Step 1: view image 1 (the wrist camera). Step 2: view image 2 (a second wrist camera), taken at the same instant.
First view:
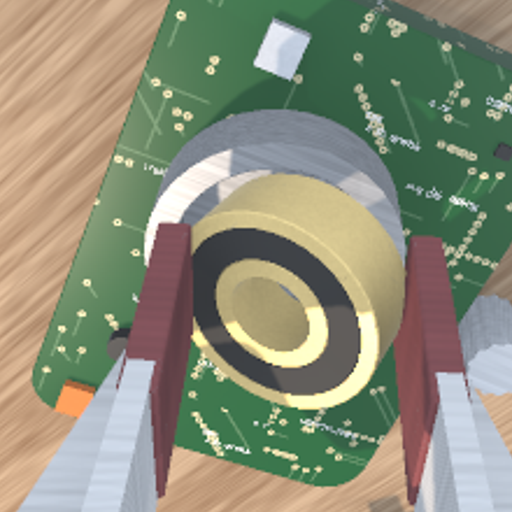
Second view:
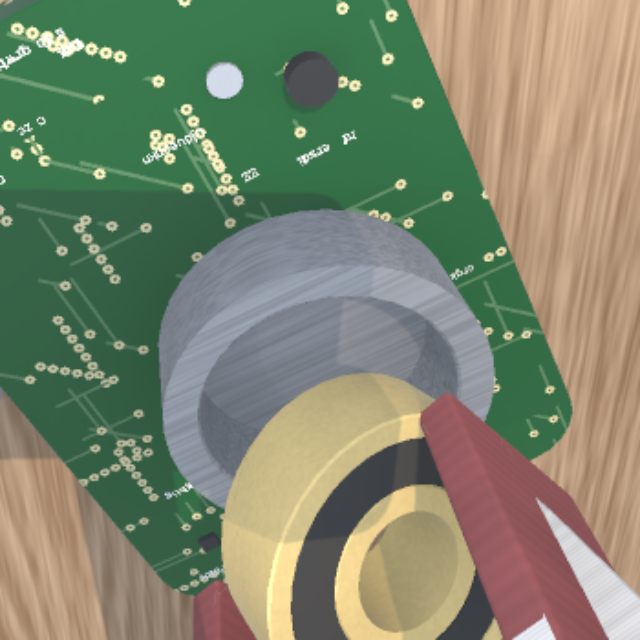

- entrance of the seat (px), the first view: (276, 259)
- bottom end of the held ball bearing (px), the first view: (306, 271)
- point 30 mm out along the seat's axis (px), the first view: (268, 365)
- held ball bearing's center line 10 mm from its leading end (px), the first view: (280, 302)
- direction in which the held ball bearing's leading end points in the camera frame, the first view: [0.41, -0.41, 0.82]
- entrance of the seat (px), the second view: (331, 406)
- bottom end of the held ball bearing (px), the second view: (348, 511)
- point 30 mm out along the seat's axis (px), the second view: (396, 605)
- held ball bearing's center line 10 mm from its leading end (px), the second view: (391, 553)
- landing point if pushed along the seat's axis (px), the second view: (328, 446)
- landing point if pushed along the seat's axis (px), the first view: (307, 236)
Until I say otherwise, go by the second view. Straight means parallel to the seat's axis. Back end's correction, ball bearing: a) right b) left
b
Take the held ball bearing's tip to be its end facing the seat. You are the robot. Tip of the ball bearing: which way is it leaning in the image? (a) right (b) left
b
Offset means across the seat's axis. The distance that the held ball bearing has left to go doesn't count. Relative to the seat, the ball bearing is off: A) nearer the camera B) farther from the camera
B
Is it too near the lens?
No
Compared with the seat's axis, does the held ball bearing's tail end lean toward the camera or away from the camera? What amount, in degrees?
toward, 15°
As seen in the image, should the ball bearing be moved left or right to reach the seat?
Right
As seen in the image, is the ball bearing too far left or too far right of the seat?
Too far left
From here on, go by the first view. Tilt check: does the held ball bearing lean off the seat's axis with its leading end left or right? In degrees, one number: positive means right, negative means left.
26
